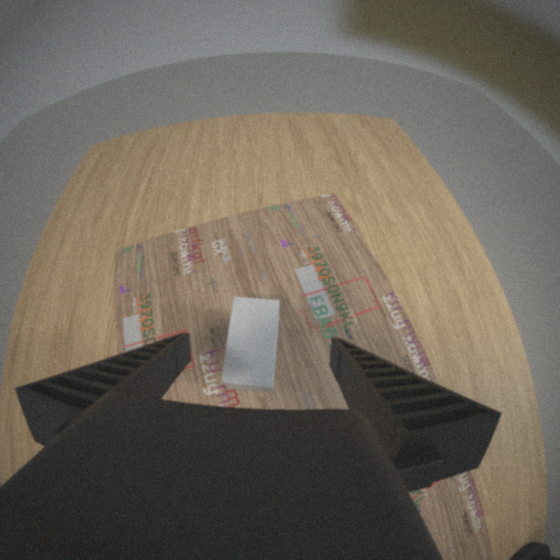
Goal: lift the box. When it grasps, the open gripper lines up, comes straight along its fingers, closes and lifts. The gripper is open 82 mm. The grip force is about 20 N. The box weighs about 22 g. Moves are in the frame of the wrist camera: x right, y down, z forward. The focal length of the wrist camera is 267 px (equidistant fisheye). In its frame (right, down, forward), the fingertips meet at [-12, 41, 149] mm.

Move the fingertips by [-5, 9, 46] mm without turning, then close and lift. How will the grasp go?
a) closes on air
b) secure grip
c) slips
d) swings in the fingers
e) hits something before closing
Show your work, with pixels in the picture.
Open fingertips: [204, 343] and [312, 347]
Their height above the table: 27 mm
Way in: clear.
The fingers overlap it by 20 mm from their tips.
Width at the pads: 34 mm
Once gripped, the pads press on it head-on.
Weight: about 22 g
Center of mass: [253, 346]
The pads can hold that.
Answer: b

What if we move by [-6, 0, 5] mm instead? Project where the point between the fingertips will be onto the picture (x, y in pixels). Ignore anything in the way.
[249, 349]

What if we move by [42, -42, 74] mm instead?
[316, 278]

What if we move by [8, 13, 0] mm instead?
[273, 372]
